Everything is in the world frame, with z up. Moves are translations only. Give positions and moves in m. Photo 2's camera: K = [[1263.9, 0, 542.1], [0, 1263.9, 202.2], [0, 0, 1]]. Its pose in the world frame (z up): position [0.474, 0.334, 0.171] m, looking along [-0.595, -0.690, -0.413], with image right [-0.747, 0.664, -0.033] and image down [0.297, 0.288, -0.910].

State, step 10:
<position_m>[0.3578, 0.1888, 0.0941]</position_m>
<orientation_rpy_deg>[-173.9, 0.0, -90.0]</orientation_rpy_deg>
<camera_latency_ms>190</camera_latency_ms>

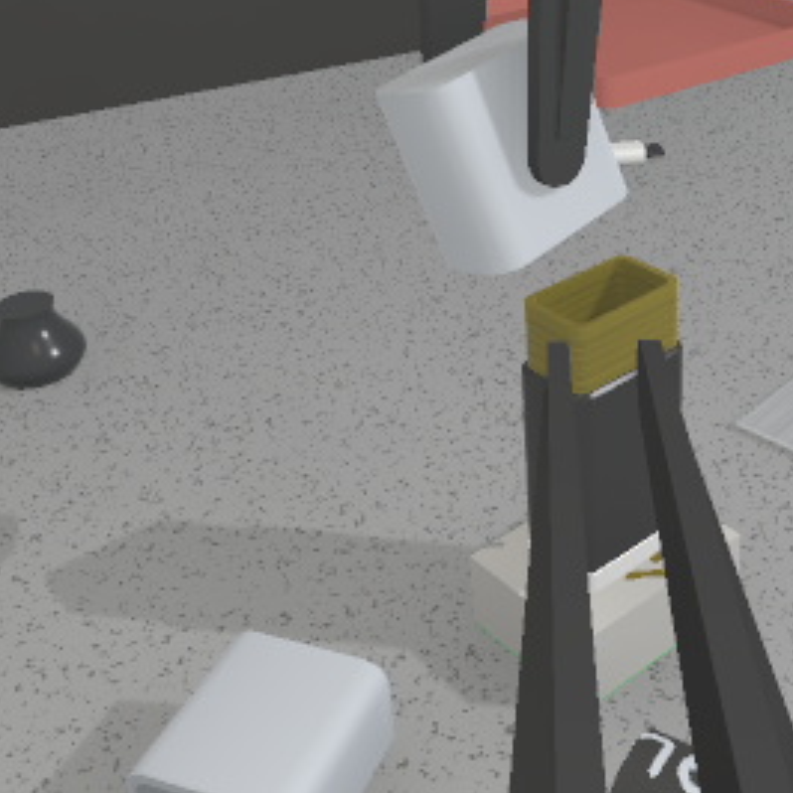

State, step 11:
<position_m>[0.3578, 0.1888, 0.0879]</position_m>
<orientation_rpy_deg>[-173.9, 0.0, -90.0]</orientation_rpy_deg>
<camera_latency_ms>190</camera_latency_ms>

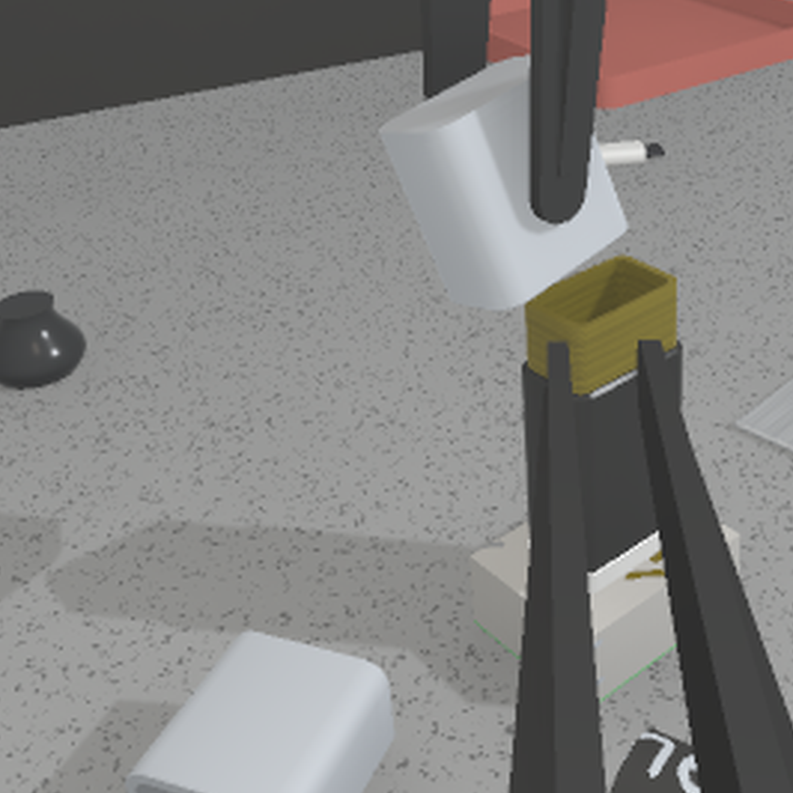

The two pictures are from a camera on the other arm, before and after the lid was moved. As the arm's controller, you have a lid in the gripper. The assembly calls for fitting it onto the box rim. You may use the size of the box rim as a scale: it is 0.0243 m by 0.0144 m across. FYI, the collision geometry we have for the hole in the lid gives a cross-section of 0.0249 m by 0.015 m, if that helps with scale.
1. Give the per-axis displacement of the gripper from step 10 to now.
[0.0000, 0.0000, -0.0062]

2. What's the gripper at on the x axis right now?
0.3578 m

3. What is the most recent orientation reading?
[-173.9, 0.0, -90.0]
